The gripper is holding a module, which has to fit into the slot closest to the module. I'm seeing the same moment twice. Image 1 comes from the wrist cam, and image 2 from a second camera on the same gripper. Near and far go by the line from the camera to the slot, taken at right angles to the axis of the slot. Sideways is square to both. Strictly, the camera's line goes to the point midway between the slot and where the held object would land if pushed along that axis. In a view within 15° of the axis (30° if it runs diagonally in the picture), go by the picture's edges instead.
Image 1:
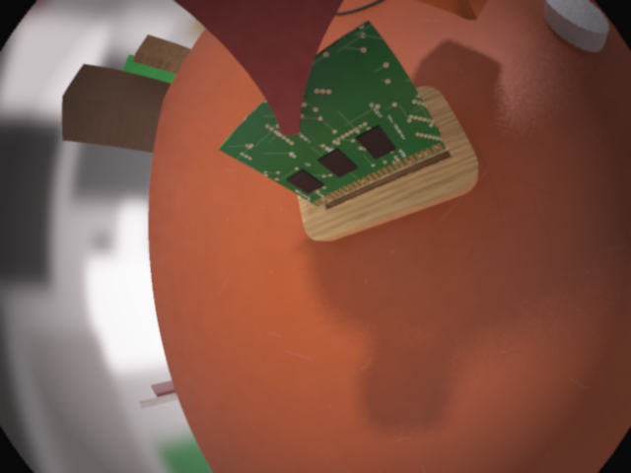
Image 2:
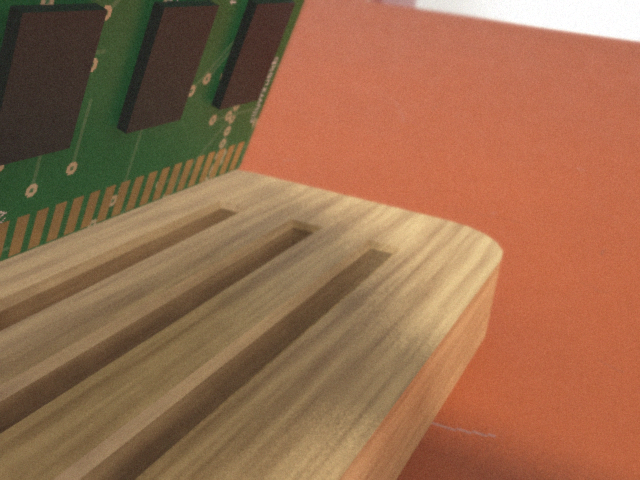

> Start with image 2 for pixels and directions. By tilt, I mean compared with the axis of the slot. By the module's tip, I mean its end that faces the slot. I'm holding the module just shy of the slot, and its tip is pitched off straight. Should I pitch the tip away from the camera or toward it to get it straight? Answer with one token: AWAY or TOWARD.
TOWARD
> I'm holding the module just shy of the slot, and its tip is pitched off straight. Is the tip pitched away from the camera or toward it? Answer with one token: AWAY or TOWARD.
AWAY
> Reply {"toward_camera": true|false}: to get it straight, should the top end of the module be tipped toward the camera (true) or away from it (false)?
{"toward_camera": false}
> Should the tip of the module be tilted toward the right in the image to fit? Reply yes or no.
yes
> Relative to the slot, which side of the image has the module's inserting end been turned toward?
Left
